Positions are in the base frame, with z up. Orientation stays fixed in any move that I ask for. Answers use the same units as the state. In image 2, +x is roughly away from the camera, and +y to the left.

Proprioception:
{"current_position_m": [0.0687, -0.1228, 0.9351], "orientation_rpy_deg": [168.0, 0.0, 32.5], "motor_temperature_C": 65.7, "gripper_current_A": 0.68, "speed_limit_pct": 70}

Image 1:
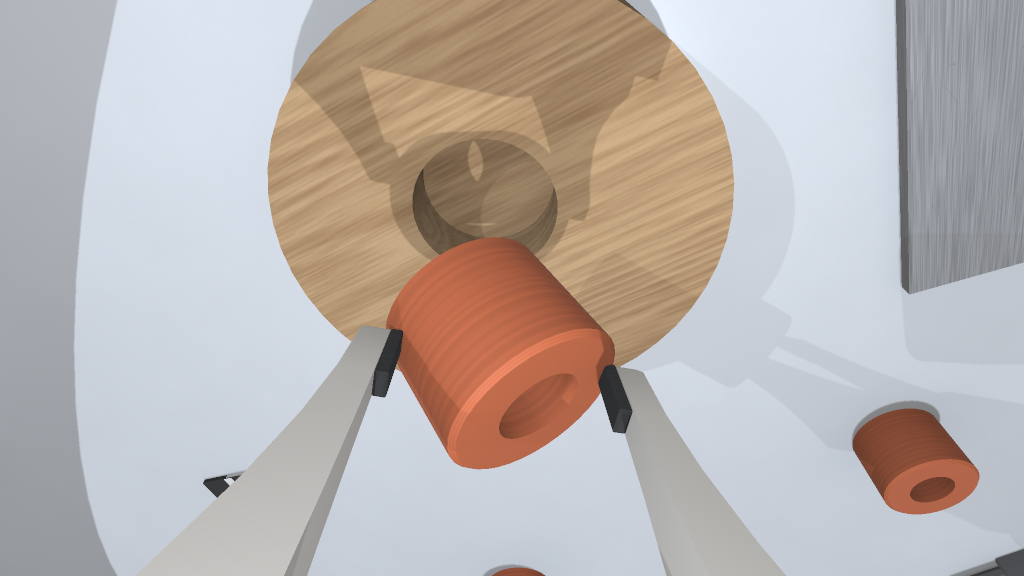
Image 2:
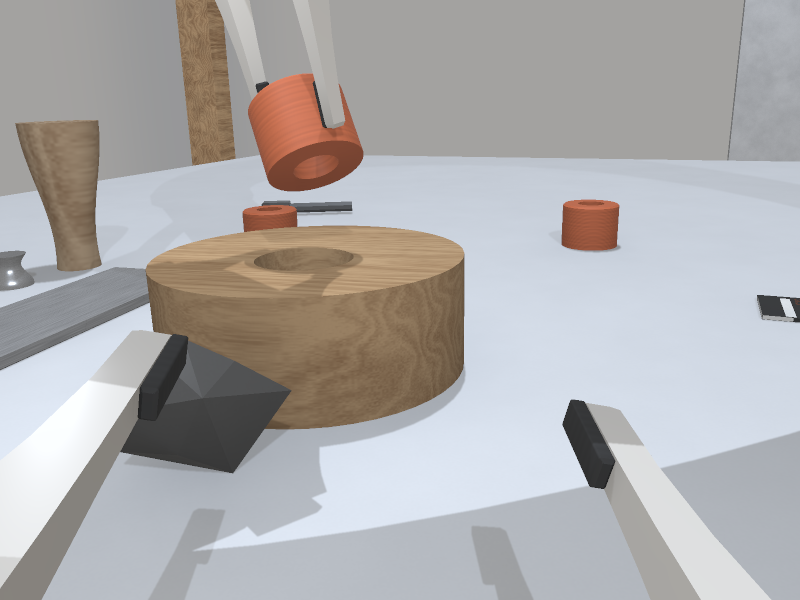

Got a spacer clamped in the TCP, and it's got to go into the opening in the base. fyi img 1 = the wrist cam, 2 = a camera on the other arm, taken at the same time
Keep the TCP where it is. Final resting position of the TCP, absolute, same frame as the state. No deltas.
[0.0687, -0.1228, 0.9351]
